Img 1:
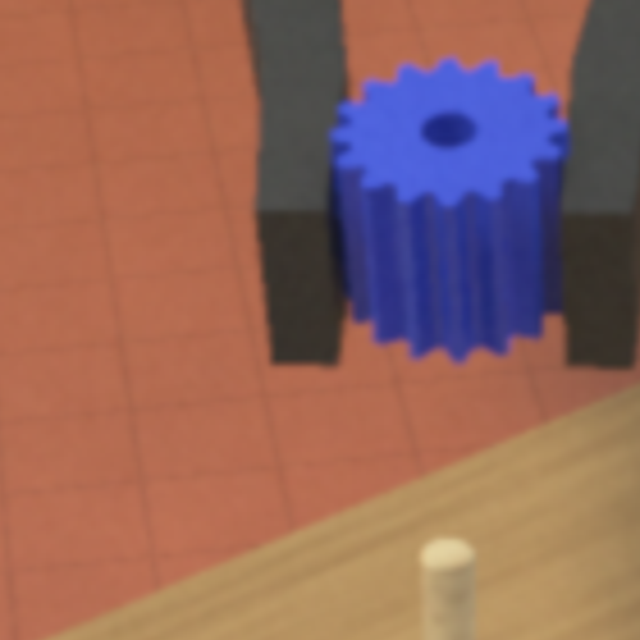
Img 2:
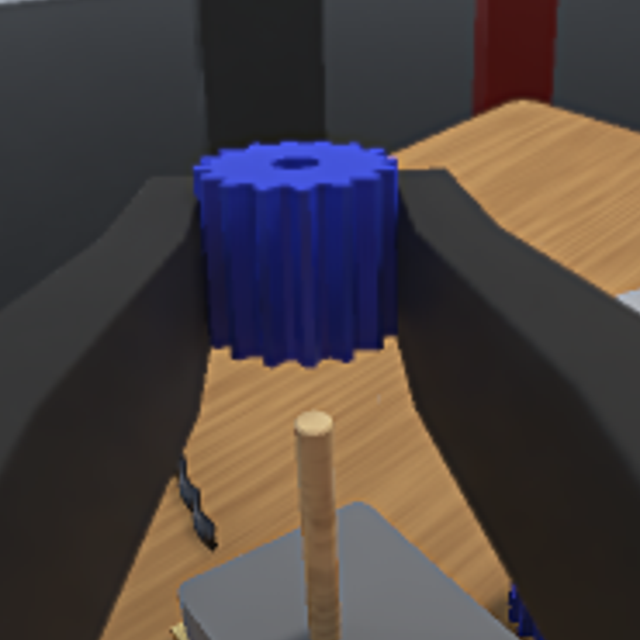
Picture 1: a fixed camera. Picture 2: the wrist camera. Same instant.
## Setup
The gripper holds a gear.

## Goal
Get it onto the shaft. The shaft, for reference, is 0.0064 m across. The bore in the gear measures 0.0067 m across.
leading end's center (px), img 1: (458, 287)
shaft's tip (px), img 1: (447, 551)
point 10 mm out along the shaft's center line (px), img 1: (444, 480)
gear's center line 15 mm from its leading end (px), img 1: (452, 187)
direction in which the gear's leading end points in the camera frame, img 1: [0.05, 0.70, 0.71]
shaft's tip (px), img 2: (313, 420)
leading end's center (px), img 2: (301, 326)
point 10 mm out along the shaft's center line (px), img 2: (311, 372)
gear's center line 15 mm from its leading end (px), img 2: (297, 223)
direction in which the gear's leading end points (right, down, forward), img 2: [0.02, 0.97, 0.23]
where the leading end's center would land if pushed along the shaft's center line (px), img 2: (309, 476)
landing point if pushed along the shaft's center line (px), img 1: (463, 489)
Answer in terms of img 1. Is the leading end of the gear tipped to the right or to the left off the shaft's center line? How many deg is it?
1° right
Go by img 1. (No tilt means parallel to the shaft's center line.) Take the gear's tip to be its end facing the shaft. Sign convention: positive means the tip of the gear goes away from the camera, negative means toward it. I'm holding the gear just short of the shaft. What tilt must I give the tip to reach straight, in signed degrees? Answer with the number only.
-11
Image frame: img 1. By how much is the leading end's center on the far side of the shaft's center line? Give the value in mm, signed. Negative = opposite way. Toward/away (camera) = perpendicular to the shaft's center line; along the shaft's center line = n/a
+13.5
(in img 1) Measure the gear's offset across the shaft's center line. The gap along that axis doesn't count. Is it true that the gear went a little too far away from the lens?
Yes
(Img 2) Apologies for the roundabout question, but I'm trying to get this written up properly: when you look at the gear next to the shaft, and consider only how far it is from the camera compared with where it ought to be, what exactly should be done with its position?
Move it farther from the camera
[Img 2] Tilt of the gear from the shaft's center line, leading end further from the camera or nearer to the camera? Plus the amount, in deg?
11° nearer
